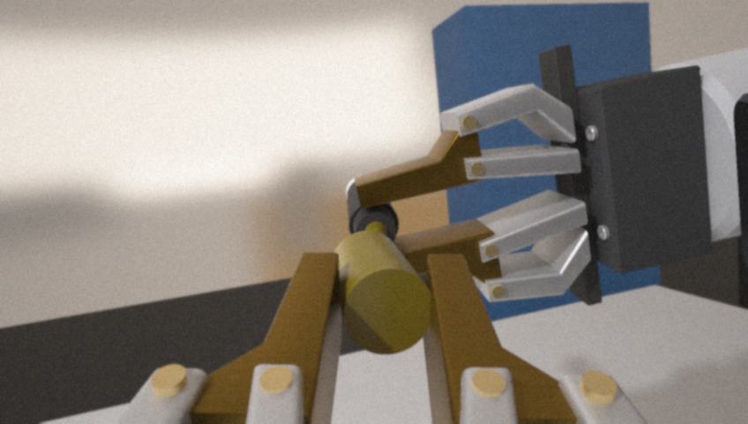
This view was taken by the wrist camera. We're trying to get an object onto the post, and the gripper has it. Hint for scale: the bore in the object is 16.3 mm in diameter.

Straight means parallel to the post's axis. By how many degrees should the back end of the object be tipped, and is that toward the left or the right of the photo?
6°, toward the left.
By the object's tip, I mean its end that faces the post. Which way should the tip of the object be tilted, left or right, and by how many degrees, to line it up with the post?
Right, 6 degrees
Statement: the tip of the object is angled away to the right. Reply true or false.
false
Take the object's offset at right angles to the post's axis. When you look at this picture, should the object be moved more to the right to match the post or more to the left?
right
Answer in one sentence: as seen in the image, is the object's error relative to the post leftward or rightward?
Its error is leftward.
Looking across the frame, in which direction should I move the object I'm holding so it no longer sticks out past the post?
To the right.
